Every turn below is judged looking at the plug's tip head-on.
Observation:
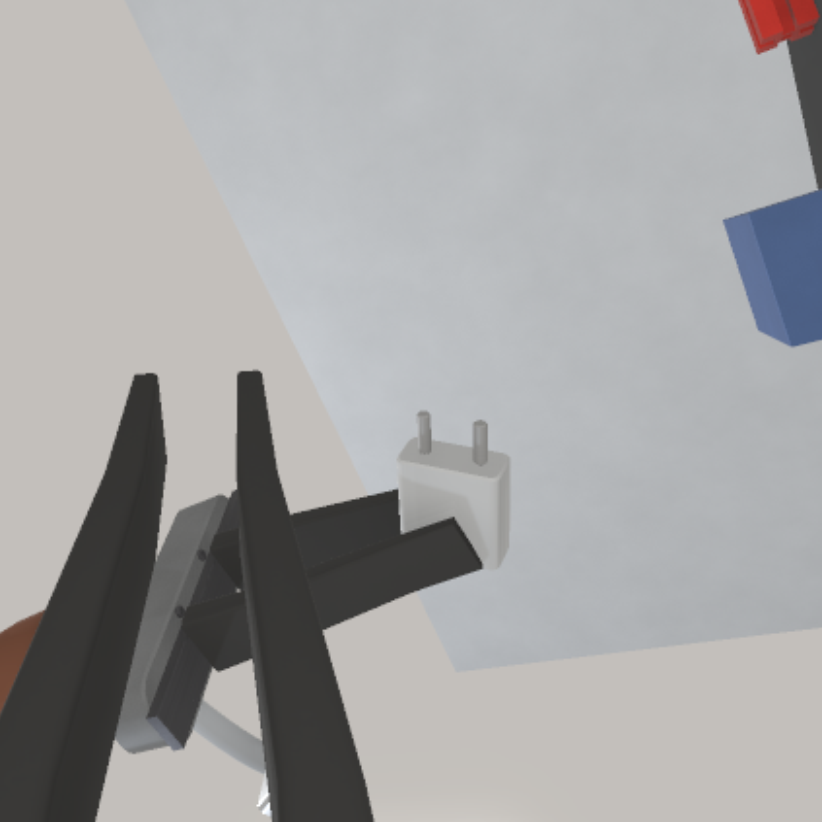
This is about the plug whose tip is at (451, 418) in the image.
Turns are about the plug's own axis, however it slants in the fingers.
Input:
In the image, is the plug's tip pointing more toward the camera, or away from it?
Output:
toward
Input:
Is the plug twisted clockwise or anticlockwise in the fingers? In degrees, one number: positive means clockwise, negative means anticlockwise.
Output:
17
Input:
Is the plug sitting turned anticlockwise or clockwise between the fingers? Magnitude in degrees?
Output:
clockwise, 17°
